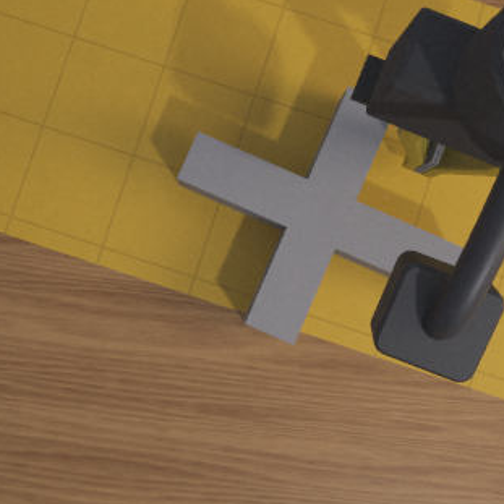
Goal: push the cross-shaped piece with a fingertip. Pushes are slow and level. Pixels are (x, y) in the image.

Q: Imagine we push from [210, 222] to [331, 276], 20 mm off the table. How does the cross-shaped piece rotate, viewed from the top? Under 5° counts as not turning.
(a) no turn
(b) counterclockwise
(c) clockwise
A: b
